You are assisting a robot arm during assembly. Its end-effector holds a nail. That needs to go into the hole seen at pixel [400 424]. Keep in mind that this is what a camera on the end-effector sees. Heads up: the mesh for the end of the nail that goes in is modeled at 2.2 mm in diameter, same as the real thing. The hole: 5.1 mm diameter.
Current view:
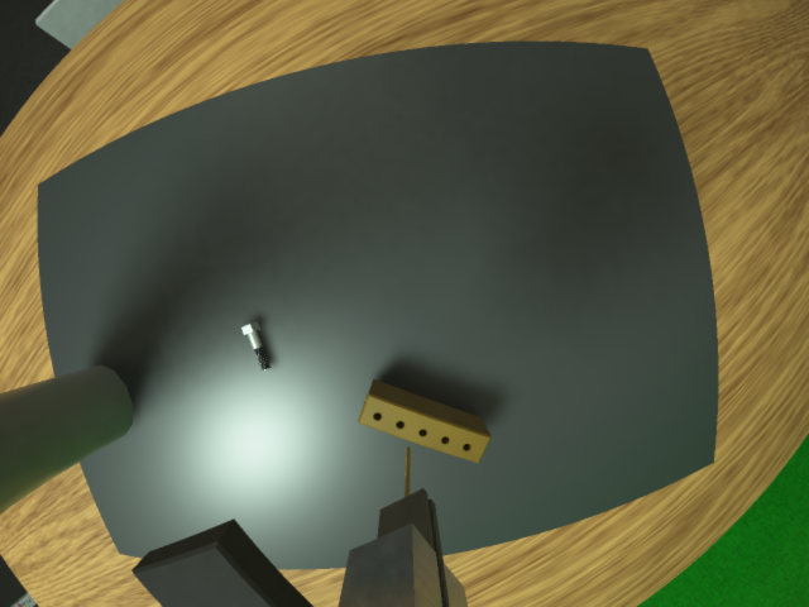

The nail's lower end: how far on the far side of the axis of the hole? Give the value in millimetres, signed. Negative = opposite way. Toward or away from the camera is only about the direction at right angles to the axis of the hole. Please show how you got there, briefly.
Leading end at (408, 446), hole at (400, 424)
Gap along the axis ≈ 43.9 mm
Pushed straight in, it lands at (407, 418)
Its miss has a component of 6.2 px nearer to the camera
Scale that way ≈ 1.48 px/mm
Offset = 6.2 / 1.48 = 4.2 mm
=> -4.2
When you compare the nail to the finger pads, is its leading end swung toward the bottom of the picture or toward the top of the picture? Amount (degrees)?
Up, 1 degree
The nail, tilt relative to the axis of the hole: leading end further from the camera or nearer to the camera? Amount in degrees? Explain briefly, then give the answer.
If it were straight, the nail would be seen about 23° from end-on
It's seen about 25° from end-on
Its tail end leans 25 - 23 = 2° further from the camera, so its leading end points nearer to the camera
=> Nearer, 2 degrees
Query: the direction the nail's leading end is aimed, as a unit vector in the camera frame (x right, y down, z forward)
[0.02, -0.07, 1.00]
